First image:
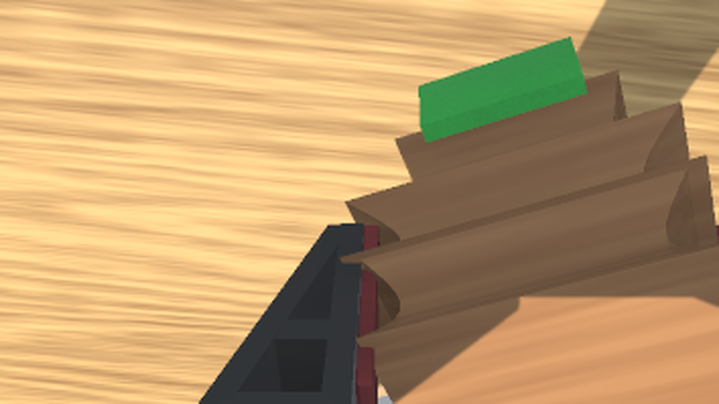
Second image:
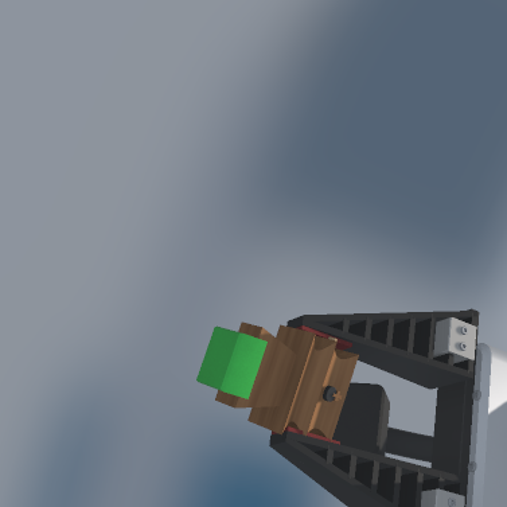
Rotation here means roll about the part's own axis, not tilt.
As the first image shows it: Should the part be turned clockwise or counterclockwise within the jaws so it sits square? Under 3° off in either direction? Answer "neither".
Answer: clockwise
